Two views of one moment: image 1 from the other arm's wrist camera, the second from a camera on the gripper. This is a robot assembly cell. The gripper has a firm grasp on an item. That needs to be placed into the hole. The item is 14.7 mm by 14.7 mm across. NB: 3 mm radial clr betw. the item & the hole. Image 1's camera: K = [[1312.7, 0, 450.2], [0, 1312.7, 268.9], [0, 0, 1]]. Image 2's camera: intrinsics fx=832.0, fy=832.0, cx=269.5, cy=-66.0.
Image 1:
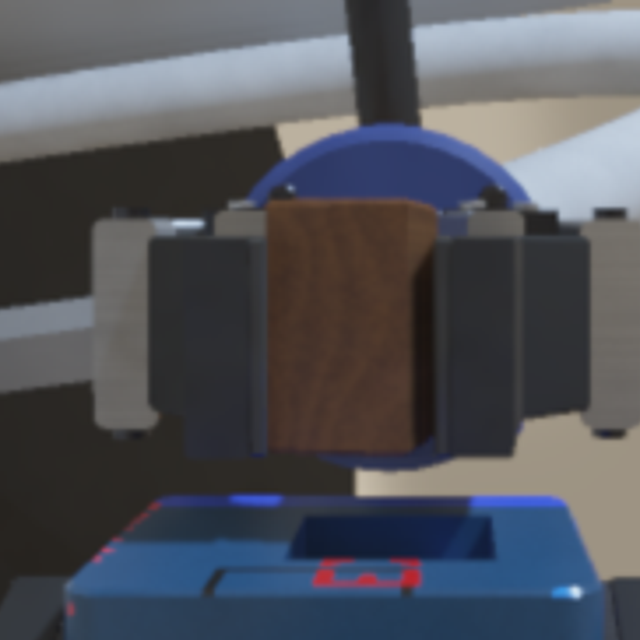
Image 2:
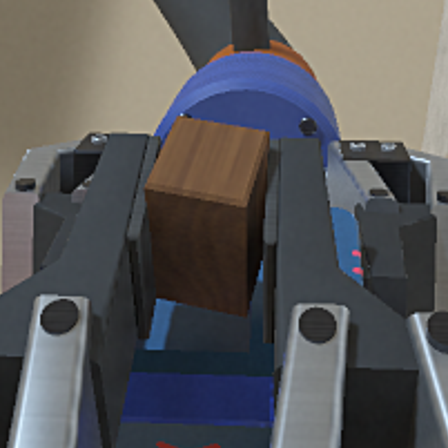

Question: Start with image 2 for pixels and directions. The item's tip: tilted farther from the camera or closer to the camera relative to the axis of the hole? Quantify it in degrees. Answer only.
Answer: farther, 2.2°
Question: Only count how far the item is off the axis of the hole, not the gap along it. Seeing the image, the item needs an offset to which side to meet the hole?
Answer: The left
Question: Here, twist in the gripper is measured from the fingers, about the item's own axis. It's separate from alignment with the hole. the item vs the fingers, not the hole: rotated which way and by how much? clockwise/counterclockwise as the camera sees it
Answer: clockwise, 11.1°
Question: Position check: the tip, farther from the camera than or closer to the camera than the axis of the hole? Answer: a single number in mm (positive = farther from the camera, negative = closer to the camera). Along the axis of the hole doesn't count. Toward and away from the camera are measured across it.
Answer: -2.8
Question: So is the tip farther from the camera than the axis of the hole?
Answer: no
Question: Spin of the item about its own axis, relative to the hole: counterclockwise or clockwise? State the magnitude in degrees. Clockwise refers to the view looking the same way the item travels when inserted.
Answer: clockwise, 11.1°
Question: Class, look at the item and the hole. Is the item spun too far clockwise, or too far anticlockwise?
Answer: clockwise
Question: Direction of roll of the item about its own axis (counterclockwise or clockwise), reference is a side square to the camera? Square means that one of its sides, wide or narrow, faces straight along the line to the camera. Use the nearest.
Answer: clockwise
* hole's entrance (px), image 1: (394, 536)
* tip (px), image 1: (354, 447)
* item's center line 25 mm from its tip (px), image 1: (354, 209)
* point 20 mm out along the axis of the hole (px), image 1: (394, 344)
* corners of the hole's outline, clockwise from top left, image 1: (305, 514), (491, 514), (497, 561), (281, 561)
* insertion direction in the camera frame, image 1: [0.00, 1.00, 0.03]
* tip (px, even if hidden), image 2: (213, 270)
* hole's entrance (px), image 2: (191, 293)
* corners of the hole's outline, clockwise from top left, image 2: (140, 242), (255, 245), (249, 352), (118, 348)
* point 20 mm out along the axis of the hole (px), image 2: (186, 209)
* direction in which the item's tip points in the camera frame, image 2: [-0.01, 0.85, 0.52]
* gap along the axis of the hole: 8.9 mm
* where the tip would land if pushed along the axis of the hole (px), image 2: (215, 306)
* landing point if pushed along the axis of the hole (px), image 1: (355, 531)
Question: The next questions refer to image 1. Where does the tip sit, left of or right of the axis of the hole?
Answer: left
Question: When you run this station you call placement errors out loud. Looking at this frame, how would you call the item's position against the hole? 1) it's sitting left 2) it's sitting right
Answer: 1
